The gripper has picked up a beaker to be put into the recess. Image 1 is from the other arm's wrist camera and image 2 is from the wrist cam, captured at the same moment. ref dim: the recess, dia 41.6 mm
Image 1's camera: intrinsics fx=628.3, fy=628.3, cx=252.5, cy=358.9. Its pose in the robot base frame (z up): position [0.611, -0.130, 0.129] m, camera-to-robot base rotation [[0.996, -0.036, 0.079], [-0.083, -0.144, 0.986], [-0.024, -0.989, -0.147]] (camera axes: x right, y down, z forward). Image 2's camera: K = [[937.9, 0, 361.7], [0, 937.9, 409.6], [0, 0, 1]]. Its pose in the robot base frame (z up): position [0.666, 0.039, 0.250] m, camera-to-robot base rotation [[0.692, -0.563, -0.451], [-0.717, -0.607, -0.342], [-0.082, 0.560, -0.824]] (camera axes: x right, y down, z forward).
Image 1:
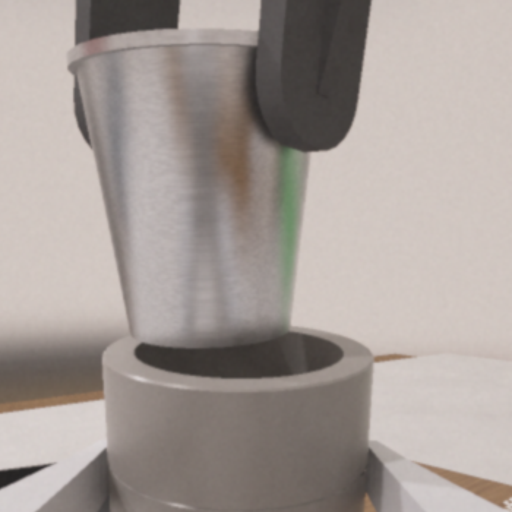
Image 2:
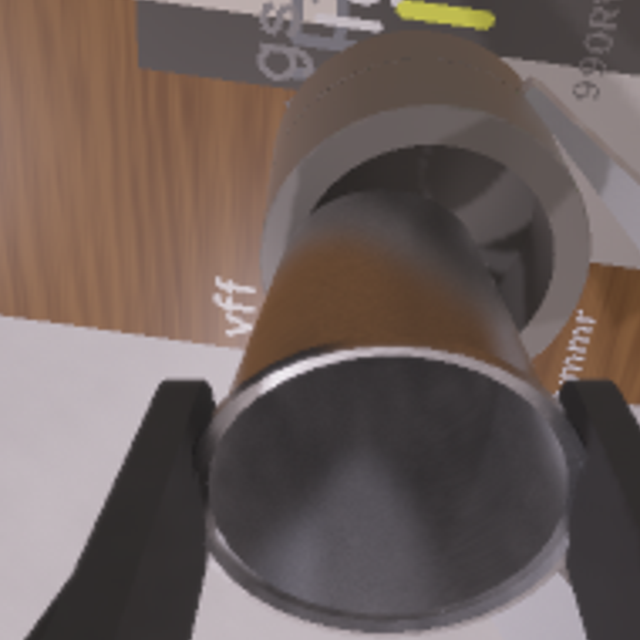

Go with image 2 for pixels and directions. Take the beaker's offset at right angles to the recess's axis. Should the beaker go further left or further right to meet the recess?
right
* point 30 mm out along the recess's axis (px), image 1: [240, 193]
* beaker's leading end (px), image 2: [381, 284]
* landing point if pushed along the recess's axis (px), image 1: [211, 343]
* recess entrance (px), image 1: [239, 349]
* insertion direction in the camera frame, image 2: [-0.02, -0.61, 0.79]
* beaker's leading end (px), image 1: [210, 328]
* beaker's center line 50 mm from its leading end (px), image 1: [200, 62]
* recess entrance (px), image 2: [425, 269]
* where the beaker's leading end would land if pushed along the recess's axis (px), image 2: [380, 273]
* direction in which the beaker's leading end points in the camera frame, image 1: [0.02, 0.96, 0.26]
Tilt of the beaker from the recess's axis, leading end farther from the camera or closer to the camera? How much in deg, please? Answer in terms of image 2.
closer, 1°
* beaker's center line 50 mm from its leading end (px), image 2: [388, 509]
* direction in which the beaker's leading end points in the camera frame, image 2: [0.00, -0.63, 0.77]
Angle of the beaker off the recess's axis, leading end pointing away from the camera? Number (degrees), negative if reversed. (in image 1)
0
